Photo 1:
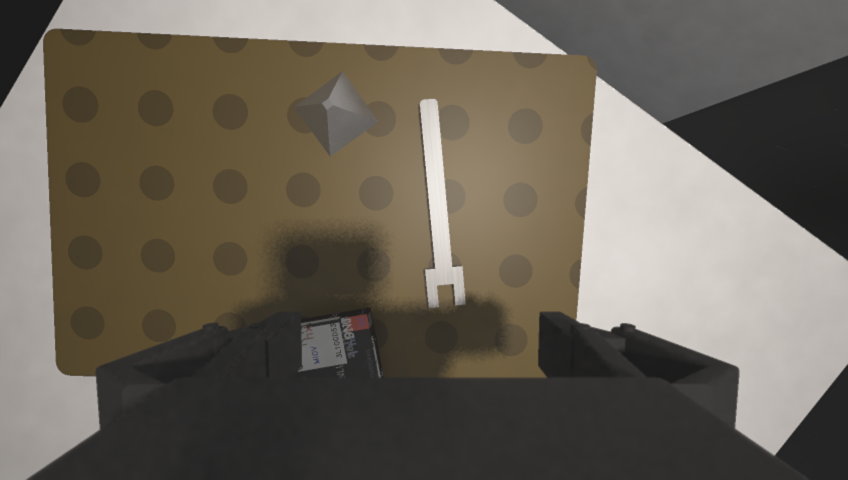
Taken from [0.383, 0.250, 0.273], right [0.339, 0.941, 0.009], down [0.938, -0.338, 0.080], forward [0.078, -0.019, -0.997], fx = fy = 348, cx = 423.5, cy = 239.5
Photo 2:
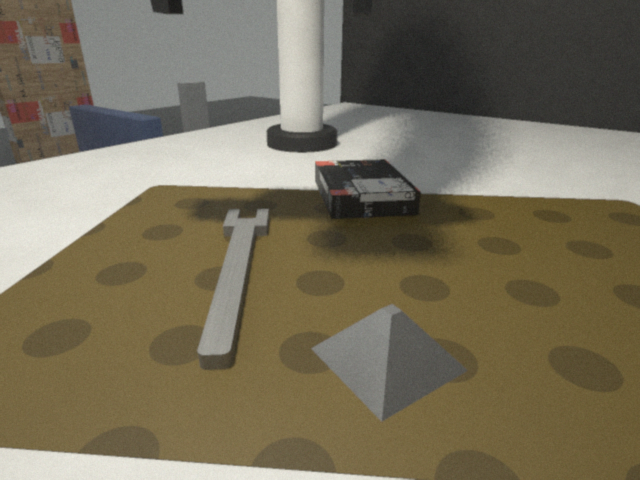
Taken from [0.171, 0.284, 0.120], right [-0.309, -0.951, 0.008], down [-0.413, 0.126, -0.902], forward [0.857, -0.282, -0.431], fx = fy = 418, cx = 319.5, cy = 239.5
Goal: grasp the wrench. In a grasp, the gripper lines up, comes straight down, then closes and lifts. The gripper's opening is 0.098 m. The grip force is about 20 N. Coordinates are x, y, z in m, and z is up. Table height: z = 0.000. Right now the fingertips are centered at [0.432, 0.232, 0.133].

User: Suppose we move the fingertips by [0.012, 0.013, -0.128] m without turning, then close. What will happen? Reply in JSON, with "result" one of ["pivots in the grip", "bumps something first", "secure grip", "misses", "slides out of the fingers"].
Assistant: {"result": "secure grip"}
